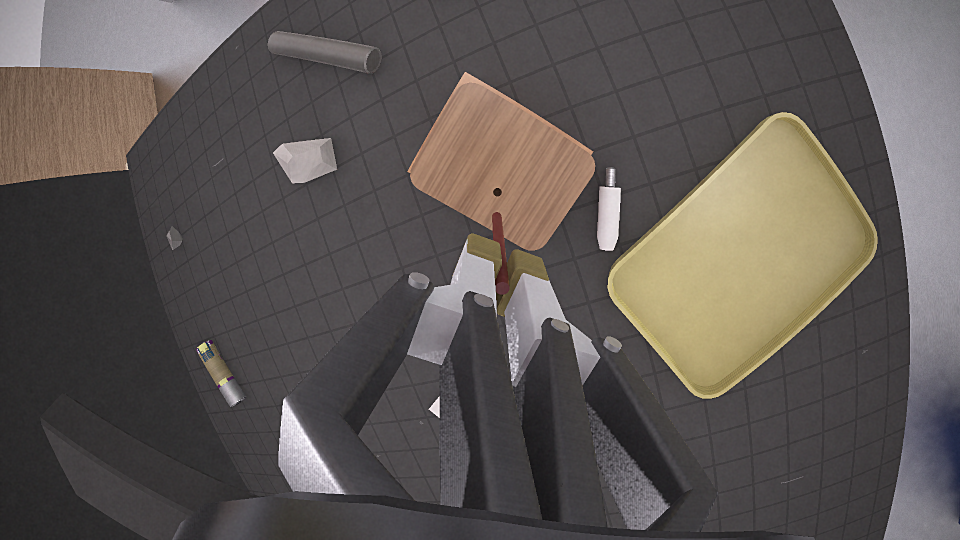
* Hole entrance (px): [497, 192]
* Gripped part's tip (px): [496, 216]
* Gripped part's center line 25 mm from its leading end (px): [498, 237]
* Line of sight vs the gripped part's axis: 18.8°
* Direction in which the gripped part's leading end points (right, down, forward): [0.01, -0.44, 0.90]
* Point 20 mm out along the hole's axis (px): [499, 202]
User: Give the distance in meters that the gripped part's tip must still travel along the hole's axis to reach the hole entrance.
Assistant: Hard to tell from nearly end-on: probably 0.0150 to 0.0380 m. A side view would settle it.
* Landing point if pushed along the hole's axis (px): [494, 198]
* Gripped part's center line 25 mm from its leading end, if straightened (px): [499, 236]
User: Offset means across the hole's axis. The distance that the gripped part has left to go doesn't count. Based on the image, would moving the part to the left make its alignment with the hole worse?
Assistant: Yes
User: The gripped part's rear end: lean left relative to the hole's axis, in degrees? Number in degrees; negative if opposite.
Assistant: 0.6
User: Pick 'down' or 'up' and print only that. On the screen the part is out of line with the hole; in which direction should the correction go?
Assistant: up
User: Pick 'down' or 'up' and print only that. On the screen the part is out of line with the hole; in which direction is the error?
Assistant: down
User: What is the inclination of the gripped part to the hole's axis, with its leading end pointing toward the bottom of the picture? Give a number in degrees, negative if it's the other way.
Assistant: -1.5
